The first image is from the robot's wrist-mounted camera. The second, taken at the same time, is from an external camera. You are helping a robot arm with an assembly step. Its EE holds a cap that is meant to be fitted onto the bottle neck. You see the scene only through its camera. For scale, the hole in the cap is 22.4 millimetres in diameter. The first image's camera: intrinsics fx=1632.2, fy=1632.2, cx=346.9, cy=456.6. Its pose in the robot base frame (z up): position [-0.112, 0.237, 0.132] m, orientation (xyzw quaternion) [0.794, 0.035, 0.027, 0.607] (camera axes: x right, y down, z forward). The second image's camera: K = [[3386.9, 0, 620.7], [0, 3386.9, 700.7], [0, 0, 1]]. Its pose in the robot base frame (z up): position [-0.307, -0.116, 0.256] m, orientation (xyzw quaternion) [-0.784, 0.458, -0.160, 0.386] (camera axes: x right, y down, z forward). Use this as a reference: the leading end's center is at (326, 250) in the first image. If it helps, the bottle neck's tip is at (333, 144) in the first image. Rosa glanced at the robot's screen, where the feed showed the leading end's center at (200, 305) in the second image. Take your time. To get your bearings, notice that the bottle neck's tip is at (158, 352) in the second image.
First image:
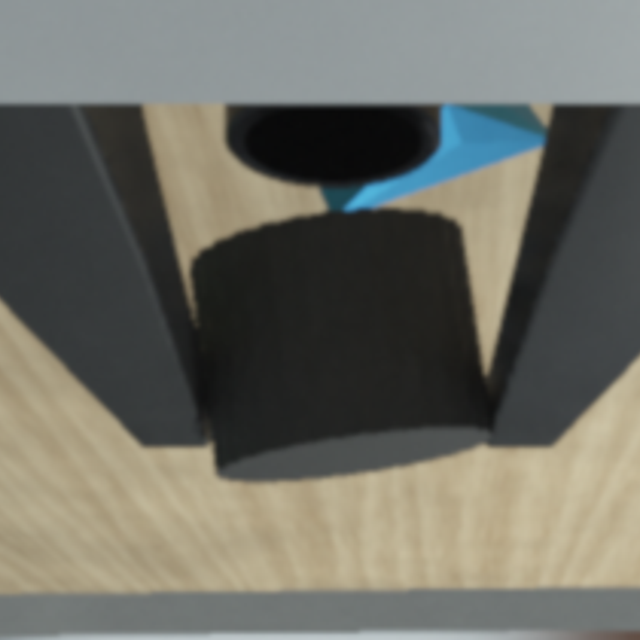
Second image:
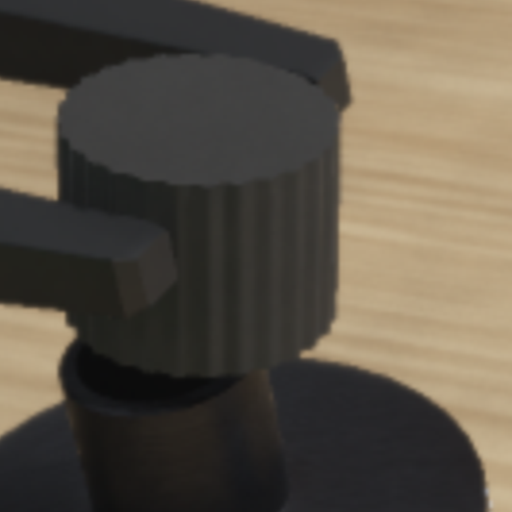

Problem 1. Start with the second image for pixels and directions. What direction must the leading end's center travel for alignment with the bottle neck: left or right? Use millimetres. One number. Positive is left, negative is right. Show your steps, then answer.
Leading end at (200, 305), bottle neck at (158, 352)
Gap along the axis ≈ 8.0 mm
Pushed straight on, it lands at (214, 370)
Its miss has a component of 50.9 px right
Scale that way ≈ 9.83 px/mm
Offset = 50.9 / 9.83 = 5.2 mm
Answer: 5.2

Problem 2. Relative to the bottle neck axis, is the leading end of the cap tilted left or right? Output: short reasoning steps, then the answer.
Leading end at (200, 305)
20 mm back along its center line: (199, 125)
If it were straight, that would be at (161, 133)
The difference has a component of 38.2 px right
At about 10.4 px/mm, that's 38.2 / 10.4 = 3.7 mm
Its back end leans asin(3.7 / 20) = 11° that way, so its leading end points left
Answer: left

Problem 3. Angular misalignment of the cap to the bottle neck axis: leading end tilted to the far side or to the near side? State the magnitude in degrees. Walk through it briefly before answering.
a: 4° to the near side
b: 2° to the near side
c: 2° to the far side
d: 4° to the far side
If it were straight, the cap would be seen about 57° from end-on
It's seen about 59° from end-on
Its back end leans 59 - 57 = 2° to the far side, so its leading end points to the near side
Answer: b

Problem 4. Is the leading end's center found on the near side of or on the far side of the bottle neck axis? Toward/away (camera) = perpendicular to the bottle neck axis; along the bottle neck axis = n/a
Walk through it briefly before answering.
The second image: leading end at (200, 305), bottle neck at (158, 352)
The first image: leading end at (326, 250), bottle neck at (333, 144)
Let g be the gap along the axis, d the offset away from the second image's camera, and s the offset to the right in the second image
s ≈ 5.2 mm
In the second image it looks 3.7 mm out along the axis: 0.83 g + 0.55 d = 3.7
In the first image it looks 10.4 mm out along the axis: 0.9 g - 0.28 d + 0.33 s = 10.4
Solving: g = 8.0 mm, d = -5.3 mm
Answer: near side

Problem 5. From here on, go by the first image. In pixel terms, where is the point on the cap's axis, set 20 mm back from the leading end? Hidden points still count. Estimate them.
(354, 448)

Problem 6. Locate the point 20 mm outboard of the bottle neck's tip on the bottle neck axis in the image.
(332, 341)

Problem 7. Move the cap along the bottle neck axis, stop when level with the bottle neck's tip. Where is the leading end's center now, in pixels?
(326, 177)

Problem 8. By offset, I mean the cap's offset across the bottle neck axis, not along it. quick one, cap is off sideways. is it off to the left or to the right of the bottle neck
to the left

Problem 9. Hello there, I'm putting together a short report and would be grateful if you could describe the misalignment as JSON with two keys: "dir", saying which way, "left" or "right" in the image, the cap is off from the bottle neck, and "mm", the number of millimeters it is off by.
{"dir": "left", "mm": 0.7}
